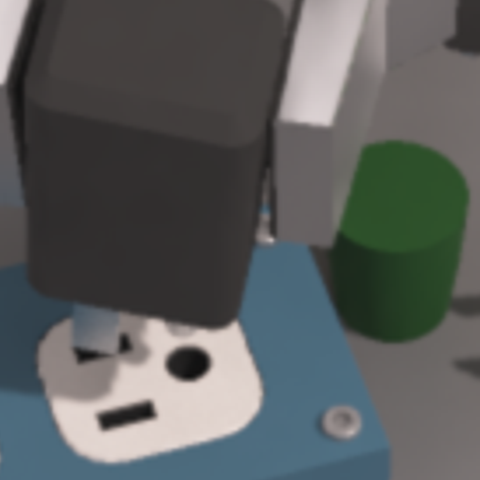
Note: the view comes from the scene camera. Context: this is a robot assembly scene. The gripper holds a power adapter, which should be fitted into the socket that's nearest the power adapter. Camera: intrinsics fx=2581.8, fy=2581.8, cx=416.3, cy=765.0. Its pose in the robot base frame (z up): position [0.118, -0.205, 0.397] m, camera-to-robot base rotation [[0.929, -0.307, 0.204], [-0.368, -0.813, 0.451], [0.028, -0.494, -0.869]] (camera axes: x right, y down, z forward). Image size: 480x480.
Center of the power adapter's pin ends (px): (140, 317)
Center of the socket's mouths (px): (149, 373)
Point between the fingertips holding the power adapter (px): (145, 164)
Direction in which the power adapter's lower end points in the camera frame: [-0.13, 0.40, 0.91]
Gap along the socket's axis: 10.8 mm
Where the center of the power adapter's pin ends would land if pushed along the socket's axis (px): (145, 365)
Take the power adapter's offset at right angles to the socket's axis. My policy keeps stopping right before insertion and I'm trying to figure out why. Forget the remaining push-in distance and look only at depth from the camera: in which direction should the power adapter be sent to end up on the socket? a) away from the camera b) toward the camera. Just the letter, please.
b
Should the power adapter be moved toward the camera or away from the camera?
toward the camera
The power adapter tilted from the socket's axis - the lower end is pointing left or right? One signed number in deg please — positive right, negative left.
-5
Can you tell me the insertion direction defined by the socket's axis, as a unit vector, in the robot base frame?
[0.00, 0.00, -1.00]
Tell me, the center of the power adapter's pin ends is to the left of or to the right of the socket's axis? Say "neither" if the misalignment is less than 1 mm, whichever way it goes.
neither
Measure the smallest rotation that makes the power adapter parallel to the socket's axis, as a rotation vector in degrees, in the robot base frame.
[-8, -3, 0]
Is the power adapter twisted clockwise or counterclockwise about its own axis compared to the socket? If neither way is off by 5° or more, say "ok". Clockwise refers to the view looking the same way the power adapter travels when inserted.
Clockwise
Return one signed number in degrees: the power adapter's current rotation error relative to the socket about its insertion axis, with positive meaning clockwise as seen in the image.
27
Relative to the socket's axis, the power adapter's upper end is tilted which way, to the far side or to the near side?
Near side
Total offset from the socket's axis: 1.5 mm
